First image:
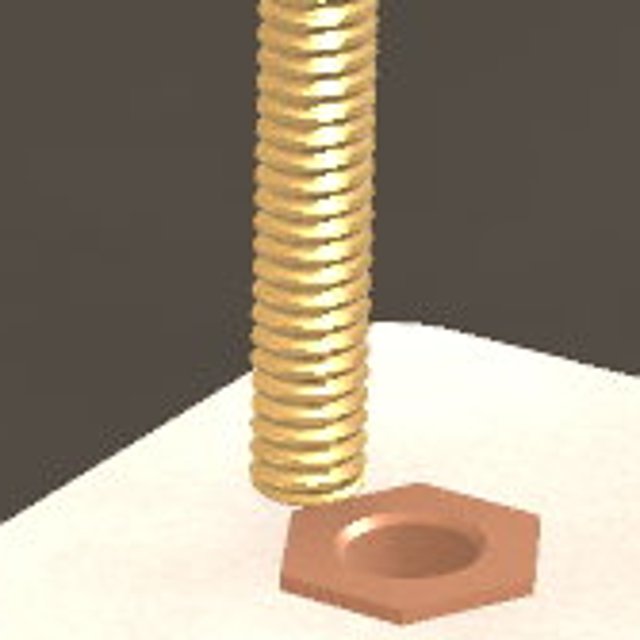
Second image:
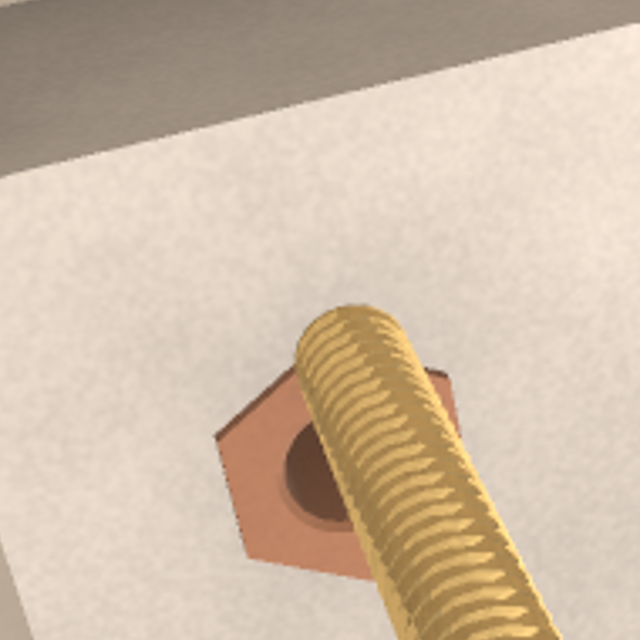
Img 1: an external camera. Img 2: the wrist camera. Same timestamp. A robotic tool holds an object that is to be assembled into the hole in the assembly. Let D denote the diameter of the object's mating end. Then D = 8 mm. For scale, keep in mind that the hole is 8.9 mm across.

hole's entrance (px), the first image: (410, 544)
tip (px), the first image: (307, 482)
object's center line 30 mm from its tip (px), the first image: (316, 71)
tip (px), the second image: (350, 354)
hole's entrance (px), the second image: (348, 469)
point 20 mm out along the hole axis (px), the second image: (413, 620)
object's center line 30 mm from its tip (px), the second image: (463, 607)
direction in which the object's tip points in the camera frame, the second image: [-0.27, -0.48, 0.84]
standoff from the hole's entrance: 1.5 mm
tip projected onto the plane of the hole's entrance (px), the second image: (345, 345)
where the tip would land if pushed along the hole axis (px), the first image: (307, 502)
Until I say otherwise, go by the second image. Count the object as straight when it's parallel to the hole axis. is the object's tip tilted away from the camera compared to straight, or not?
no
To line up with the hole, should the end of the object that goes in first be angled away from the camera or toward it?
away
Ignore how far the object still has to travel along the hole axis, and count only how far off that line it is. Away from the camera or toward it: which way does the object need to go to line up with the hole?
away
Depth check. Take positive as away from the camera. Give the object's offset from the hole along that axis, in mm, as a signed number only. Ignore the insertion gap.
-8.9
